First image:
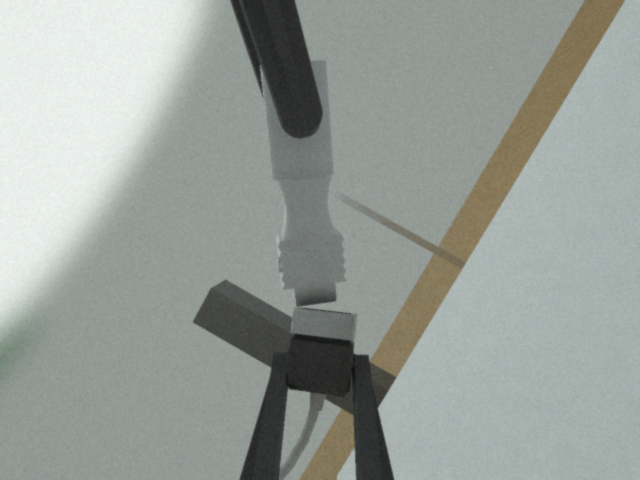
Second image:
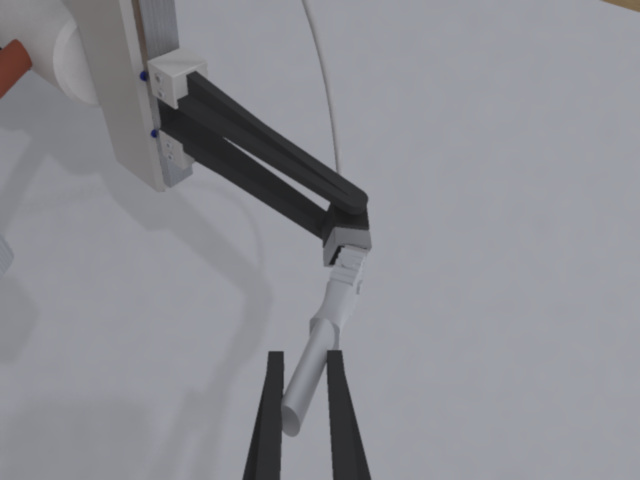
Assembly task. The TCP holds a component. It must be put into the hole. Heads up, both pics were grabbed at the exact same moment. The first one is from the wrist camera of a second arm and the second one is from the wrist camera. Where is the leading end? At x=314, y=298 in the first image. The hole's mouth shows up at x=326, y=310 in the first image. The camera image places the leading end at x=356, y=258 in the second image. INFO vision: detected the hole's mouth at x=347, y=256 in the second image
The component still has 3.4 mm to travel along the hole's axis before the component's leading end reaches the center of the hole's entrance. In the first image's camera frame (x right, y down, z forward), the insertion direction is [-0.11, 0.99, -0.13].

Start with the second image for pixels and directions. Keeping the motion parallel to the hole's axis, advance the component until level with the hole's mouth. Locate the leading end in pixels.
x=355, y=251
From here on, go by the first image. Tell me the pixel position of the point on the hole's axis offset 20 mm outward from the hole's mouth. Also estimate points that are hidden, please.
x=333, y=248
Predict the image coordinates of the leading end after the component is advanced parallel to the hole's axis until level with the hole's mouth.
x=313, y=309
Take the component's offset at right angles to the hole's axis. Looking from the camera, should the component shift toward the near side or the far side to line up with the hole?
Near side
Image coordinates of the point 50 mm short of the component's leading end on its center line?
x=300, y=141
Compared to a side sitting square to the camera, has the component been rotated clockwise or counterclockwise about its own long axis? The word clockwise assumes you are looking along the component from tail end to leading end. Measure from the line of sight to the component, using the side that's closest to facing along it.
counterclockwise
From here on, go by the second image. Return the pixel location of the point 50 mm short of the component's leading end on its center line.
x=313, y=360
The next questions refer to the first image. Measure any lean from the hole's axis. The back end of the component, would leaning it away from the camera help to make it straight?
Yes
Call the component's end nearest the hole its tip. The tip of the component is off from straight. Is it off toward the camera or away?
away
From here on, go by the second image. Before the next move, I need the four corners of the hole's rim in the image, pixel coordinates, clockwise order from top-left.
x=338, y=245, x=365, y=248, x=354, y=266, x=329, y=264
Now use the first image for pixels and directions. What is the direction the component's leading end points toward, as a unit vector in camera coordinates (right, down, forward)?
[0.08, 0.96, 0.27]
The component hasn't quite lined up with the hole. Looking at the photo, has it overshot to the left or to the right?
It has overshot to the left.
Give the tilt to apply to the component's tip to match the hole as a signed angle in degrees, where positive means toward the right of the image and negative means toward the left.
-10°
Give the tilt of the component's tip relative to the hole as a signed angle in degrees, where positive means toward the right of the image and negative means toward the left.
+10°
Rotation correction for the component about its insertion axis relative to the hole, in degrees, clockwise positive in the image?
+15
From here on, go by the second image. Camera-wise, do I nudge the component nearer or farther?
farther
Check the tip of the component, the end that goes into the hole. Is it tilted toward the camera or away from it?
Away from it
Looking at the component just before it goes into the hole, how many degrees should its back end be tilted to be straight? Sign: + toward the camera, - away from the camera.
-17°
